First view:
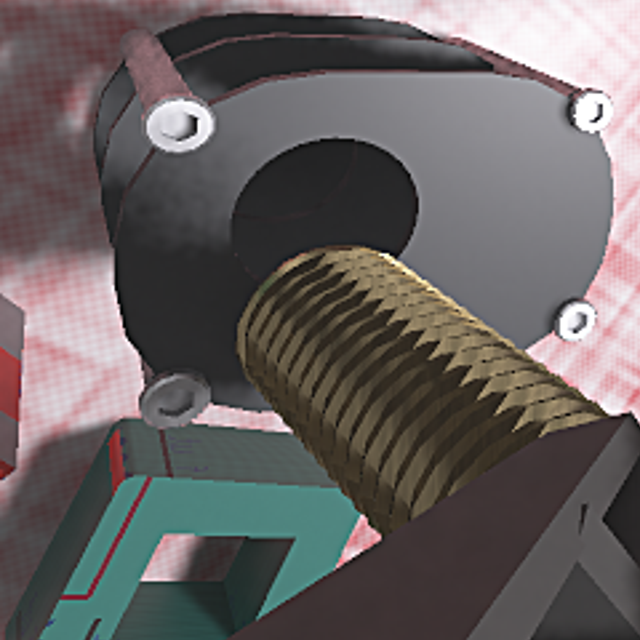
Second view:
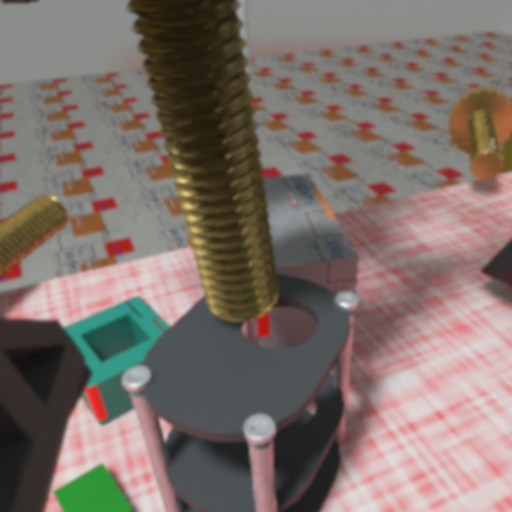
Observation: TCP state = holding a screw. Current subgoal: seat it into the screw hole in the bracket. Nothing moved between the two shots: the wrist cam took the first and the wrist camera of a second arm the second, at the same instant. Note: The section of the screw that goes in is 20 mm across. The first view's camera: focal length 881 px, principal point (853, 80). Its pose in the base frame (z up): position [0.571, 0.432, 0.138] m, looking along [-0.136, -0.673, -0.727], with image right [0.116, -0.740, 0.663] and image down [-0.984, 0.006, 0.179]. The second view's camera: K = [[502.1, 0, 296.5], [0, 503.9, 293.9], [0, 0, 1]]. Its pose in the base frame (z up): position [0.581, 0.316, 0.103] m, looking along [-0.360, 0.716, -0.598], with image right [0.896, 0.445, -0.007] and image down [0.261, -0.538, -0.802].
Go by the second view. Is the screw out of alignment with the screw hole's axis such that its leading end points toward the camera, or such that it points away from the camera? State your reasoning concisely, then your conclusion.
If it were straight, the screw would be seen about 53° from end-on
It's seen about 47° from end-on
Its tail end leans 53 - 47 = 6° toward the camera, so its leading end points away from the camera
Answer: away
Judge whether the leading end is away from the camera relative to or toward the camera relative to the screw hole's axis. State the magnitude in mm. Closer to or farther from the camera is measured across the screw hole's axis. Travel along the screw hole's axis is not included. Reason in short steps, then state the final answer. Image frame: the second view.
The second view: leading end at (243, 298), screw hole at (279, 322)
The first view: leading end at (325, 317), screw hole at (330, 218)
Let g be the gap along the axis, d the offset away from the second view's camera, and s the offset to the right in the second view
s ≈ -9.4 mm
In the second view it looks 6.9 mm out along the axis: 0.77 g + 0.64 d + 0.03 s = 6.9
In the first view it looks -7.0 mm across the axis (right is positive): -1.0 d + 0.02 s = -7.0
Solving: g = 3.7 mm, d = 6.8 mm
Answer: away, 6.8 mm
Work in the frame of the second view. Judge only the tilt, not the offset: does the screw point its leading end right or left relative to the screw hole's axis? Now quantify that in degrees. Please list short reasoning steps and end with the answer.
Leading end at (243, 298)
50 mm back along its center line: (208, 122)
If it were straight, that would be at (226, 110)
The difference has a component of 18.1 px left
At about 4.82 px/mm, that's 18.1 / 4.82 = 3.8 mm
Its tail end leans asin(3.8 / 50) = 4° that way, so its leading end points right
Answer: right, 4 degrees
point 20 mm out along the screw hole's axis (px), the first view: (372, 271)
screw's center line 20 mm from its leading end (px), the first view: (395, 380)
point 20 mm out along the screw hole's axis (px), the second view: (277, 259)
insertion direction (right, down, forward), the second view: [0.01, 0.80, 0.60]
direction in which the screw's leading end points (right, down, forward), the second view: [0.07, 0.72, 0.69]
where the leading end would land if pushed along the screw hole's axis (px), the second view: (244, 308)
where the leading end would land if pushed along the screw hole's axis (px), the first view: (319, 306)
